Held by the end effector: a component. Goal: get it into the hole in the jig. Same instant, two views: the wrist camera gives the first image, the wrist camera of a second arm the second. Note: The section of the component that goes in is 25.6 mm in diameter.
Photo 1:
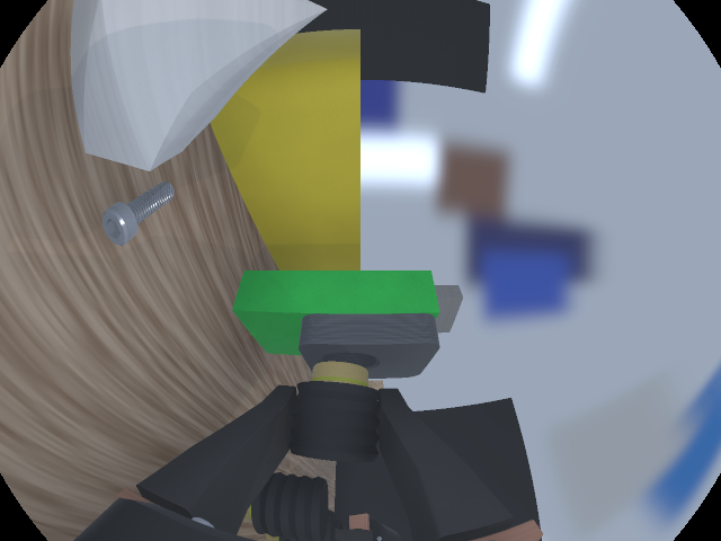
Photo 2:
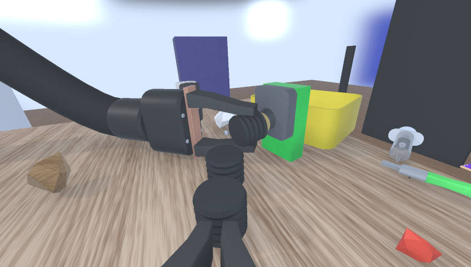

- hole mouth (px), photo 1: (349, 362)
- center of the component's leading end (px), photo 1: (340, 369)
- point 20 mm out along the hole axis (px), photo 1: (348, 403)
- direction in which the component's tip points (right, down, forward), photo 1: [0.06, -0.78, 0.62]
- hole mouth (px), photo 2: (267, 119)
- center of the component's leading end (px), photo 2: (263, 122)
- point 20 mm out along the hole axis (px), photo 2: (254, 122)
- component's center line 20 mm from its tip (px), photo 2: (250, 126)
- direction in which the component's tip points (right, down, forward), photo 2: [0.82, -0.31, 0.48]
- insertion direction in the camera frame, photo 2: [0.82, -0.25, 0.50]
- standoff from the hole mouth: 4.3 mm
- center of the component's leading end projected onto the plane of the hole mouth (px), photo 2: (265, 121)
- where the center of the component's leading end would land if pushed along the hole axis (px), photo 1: (341, 361)
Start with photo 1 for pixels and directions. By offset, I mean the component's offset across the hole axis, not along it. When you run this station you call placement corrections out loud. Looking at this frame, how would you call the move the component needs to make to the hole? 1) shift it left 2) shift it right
2
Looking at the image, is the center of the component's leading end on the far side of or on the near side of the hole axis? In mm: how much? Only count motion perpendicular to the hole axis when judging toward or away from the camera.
near side, 2.2 mm
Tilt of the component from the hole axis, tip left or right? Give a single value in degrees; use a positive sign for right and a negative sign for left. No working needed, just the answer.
3
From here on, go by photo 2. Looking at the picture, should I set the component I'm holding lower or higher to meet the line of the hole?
higher
